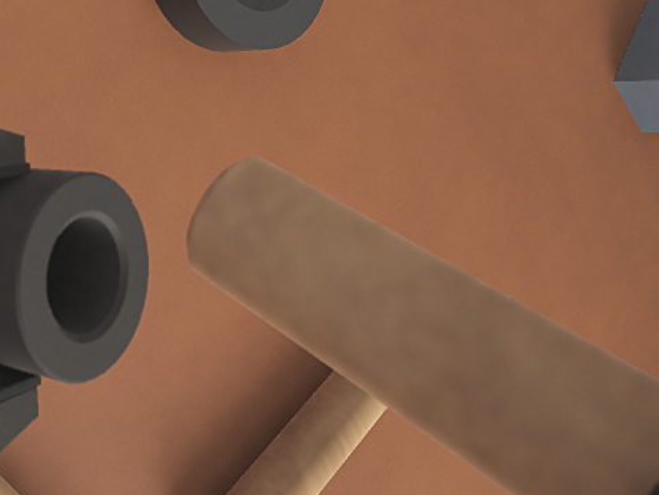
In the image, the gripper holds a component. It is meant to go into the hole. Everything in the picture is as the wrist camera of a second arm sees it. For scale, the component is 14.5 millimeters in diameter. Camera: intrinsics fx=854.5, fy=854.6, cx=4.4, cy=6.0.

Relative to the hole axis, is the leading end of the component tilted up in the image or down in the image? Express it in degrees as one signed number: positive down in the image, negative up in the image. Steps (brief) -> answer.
Leading end at [221, 209]
30 mm back along its center line: [502, 386]
If it were straight, that would be at [526, 237]
The difference has a component of 154.2 px down in the image
At about 12.02 px/mm, that's 154.2 / 12.02 = 12.8 mm
Its rear end leans asin(12.8 / 30) = 25° that way, so its leading end points up in the image
Answer: -25

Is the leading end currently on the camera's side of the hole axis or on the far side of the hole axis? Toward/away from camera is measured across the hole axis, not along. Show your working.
Leading end at [221, 209], hole at [89, 275]
Gap along the axis ≈ 21.1 mm
Pushed straight in, it lands at [77, 196]
Its miss has a component of 19.8 px towards the camera
Scale that way ≈ 5.04 px/mm
Offset = 19.8 / 5.04 = 3.9 mm
Answer: camera's side

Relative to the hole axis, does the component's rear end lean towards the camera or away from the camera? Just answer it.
away
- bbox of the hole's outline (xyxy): [50, 217, 124, 335]
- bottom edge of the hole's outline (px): [83, 336]
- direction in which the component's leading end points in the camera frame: [-0.66, -0.36, 0.66]
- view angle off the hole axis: 50°
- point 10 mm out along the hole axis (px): [153, 286]
